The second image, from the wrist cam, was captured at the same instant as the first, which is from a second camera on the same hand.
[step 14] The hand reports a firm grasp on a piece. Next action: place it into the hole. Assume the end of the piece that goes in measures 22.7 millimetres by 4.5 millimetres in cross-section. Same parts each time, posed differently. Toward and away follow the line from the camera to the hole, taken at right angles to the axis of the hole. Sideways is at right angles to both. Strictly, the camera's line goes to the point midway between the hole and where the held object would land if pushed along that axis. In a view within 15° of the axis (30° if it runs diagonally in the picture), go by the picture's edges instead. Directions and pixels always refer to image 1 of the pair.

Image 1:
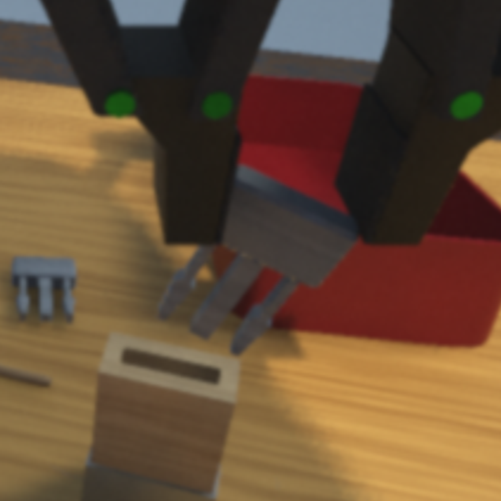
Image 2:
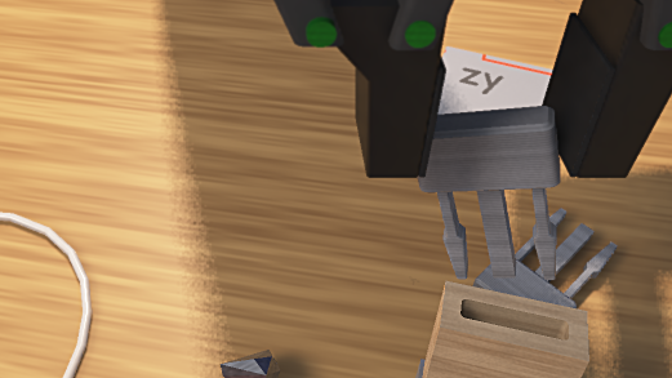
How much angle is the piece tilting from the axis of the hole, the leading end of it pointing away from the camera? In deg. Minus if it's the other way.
1

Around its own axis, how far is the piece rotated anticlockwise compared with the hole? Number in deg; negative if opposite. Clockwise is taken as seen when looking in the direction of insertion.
0

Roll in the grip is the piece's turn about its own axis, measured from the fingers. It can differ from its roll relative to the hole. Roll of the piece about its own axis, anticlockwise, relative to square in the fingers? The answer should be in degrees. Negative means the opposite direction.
-18

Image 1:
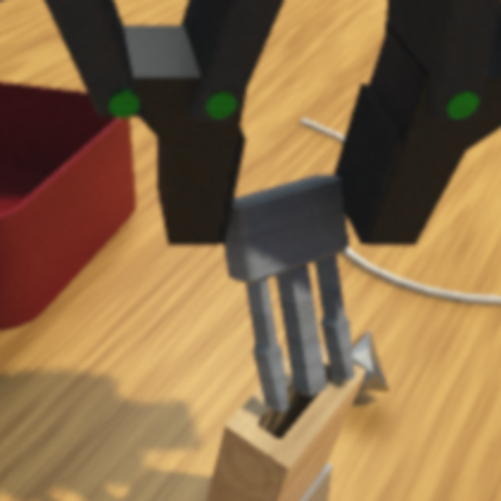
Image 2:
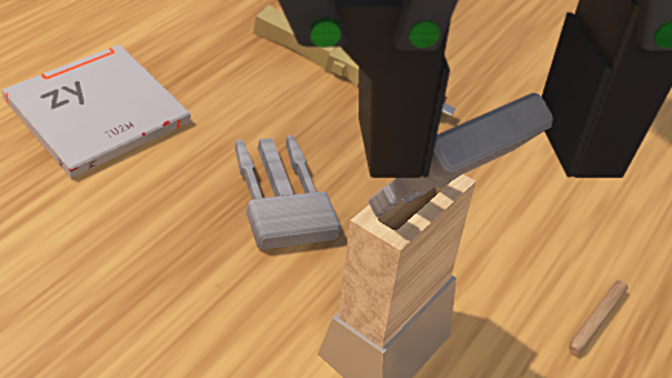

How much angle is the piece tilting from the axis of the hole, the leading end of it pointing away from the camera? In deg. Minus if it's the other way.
-23

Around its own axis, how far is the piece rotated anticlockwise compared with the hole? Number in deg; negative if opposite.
-17

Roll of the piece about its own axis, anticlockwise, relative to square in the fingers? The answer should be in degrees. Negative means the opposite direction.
26

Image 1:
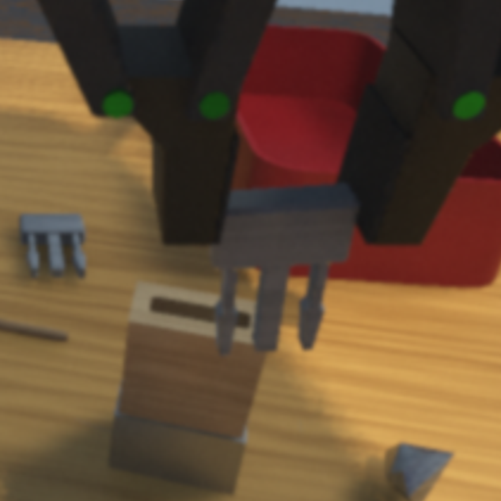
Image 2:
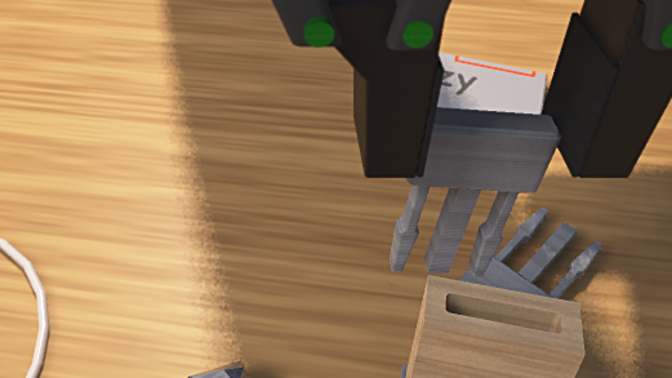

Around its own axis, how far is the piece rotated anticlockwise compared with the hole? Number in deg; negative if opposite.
14

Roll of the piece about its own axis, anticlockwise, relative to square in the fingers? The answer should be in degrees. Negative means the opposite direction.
0

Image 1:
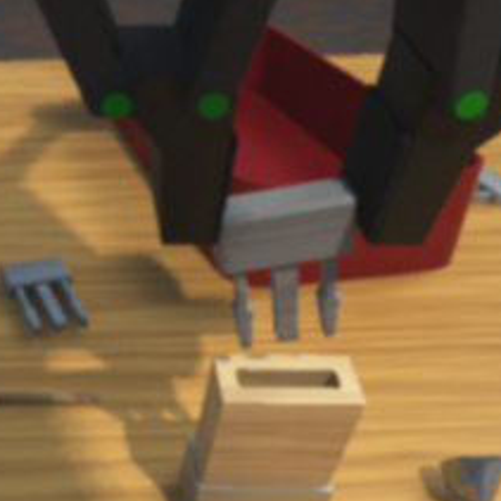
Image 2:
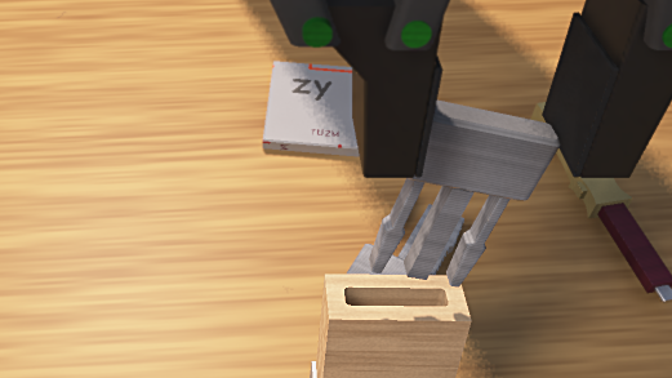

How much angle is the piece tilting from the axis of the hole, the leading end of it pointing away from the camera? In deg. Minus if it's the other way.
8

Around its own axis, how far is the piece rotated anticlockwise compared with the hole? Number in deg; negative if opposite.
1

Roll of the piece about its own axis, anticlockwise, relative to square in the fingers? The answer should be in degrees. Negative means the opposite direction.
0

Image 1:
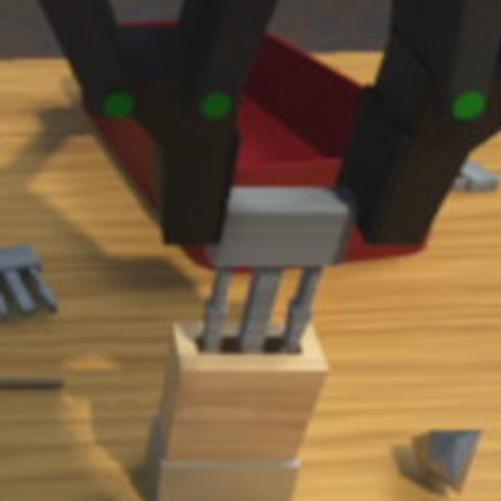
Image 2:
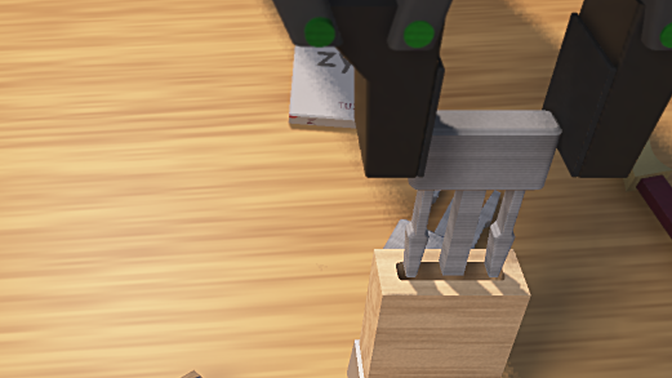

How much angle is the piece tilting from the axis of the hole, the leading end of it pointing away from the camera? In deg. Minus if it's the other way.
0

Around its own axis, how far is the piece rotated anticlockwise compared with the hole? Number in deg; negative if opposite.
0

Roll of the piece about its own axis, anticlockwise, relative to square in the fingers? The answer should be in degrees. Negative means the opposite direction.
0
